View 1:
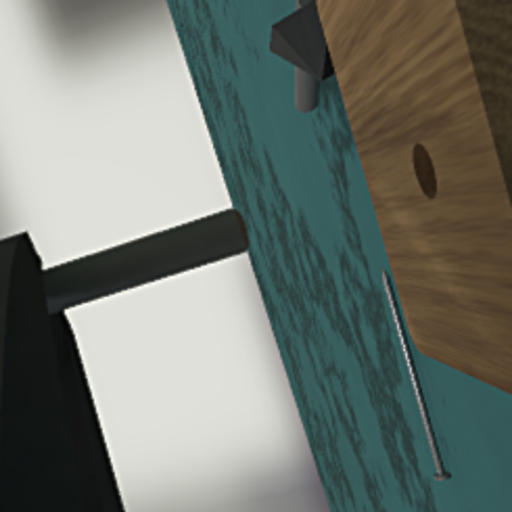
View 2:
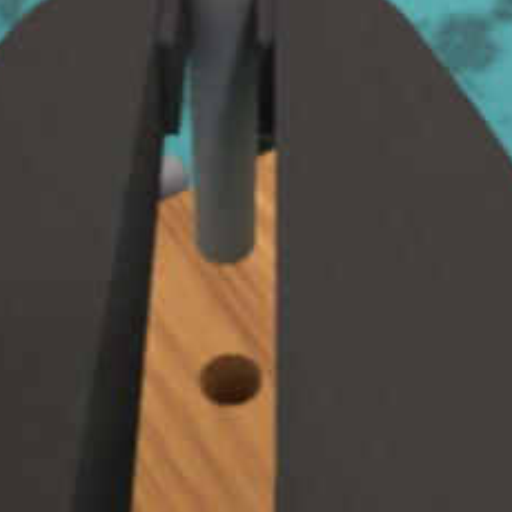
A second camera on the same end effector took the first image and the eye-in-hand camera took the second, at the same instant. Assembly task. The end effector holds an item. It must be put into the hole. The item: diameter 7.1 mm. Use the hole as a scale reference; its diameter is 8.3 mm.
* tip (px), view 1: (243, 228)
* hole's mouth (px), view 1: (424, 171)
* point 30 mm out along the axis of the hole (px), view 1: (218, 235)
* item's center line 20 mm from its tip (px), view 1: (116, 269)
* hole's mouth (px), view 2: (230, 379)
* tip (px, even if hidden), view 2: (225, 245)
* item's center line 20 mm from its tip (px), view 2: (224, 123)
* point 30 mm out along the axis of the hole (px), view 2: (225, 221)
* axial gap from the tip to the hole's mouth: 2.6 cm
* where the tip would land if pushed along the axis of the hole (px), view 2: (230, 380)
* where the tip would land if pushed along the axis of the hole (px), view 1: (424, 171)

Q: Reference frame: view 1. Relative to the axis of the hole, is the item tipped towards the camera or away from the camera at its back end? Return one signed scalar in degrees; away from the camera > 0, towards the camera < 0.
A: -3

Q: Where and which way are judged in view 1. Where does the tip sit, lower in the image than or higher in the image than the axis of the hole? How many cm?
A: 0.0 cm
